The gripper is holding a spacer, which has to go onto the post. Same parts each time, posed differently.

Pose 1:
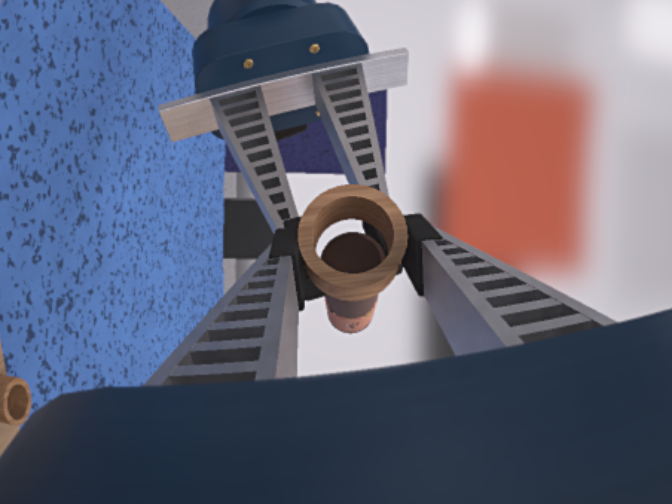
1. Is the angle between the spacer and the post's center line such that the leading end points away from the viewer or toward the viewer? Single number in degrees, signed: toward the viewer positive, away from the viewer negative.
0

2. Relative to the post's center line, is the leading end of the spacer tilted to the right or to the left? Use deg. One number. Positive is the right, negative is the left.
0

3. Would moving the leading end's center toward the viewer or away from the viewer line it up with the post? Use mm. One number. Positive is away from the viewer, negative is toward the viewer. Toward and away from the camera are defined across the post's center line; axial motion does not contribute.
-2
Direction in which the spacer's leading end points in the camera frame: [-0.02, 0.37, 0.93]
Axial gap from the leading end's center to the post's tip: 2 mm

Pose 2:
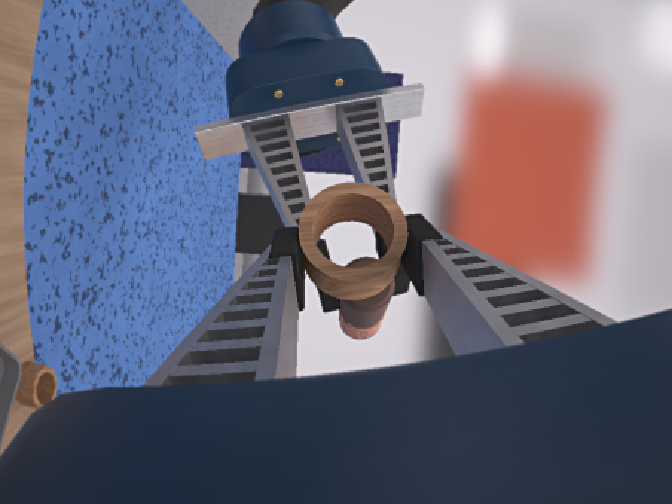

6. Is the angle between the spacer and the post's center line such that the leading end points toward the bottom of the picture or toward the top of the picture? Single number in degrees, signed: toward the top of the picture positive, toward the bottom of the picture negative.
-5

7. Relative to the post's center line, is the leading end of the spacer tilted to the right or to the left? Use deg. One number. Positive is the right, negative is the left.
-1

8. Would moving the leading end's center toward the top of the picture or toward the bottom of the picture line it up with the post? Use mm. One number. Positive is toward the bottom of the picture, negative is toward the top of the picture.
+2
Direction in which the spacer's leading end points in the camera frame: [-0.04, 0.45, 0.89]

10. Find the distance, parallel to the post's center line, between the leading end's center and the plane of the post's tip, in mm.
Hard to tell when looking along the axis: roughly 27 to 47 mm. A look from the side would settle it.
